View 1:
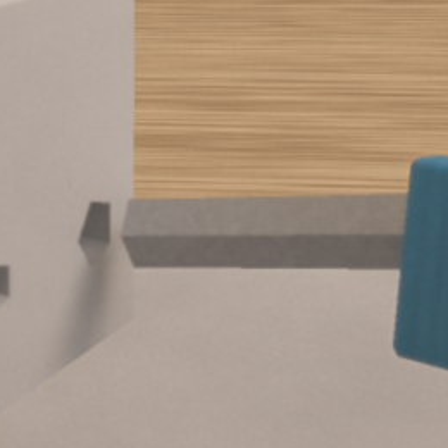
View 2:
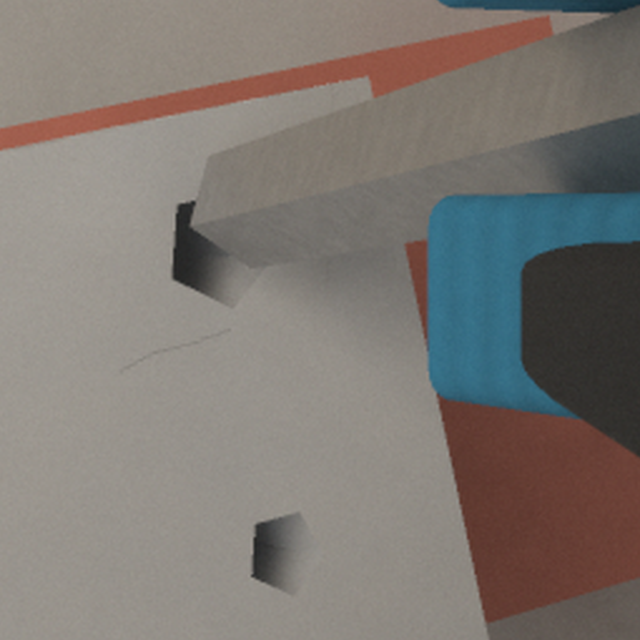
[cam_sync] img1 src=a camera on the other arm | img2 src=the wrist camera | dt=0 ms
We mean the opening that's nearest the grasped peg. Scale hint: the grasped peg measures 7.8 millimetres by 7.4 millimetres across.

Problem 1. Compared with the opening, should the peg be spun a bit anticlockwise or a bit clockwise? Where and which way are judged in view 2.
anticlockwise
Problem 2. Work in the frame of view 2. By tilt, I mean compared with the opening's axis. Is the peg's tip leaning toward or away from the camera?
It's leaning away from the camera.
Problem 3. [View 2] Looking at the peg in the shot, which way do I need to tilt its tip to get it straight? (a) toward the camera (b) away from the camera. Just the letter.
a
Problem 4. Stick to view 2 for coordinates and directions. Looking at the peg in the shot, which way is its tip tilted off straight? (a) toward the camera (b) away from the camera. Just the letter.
b
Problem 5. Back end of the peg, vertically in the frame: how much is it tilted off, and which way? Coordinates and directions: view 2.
3.6°, up
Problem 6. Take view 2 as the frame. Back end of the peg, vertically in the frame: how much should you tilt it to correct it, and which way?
3.6°, down
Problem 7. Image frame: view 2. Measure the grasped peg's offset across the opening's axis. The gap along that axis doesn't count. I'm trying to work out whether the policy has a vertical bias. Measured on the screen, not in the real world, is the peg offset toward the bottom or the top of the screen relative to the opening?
Top
